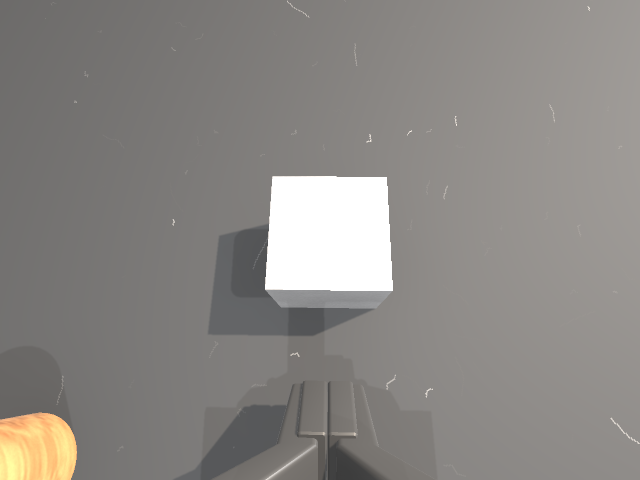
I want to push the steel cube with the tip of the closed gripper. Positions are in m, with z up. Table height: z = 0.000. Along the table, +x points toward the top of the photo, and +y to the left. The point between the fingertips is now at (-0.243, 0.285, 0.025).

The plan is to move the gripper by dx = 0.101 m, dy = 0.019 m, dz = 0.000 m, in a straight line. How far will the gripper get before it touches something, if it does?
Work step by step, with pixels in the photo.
Path of the gripper's tip: (327, 413) to (280, 151)
Height above the table: 0.025 m to 0.025 m
After 0.028 m, a finger hits the steel cube at (331, 294).
Answer: About 0.028 m

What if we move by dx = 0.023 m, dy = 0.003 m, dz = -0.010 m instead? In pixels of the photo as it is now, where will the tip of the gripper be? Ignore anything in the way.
(318, 341)

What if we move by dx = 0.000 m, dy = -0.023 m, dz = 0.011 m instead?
(403, 418)

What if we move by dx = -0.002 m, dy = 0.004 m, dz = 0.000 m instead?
(315, 418)

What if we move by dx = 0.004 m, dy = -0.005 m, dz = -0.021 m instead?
(340, 394)

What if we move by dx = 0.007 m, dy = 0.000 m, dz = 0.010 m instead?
(326, 393)
